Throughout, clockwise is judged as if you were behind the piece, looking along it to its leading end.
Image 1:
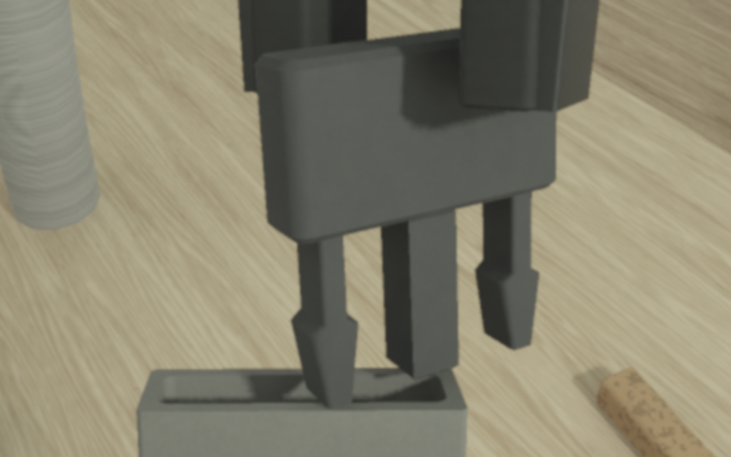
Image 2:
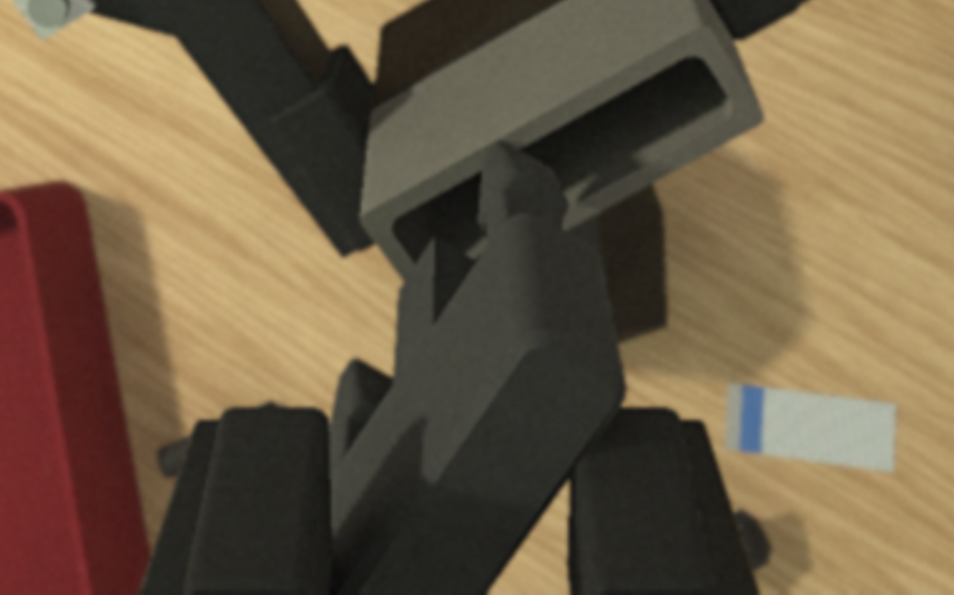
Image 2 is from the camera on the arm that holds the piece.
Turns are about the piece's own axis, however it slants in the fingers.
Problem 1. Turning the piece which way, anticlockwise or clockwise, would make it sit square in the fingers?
anticlockwise

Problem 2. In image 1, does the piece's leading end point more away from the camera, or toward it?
away
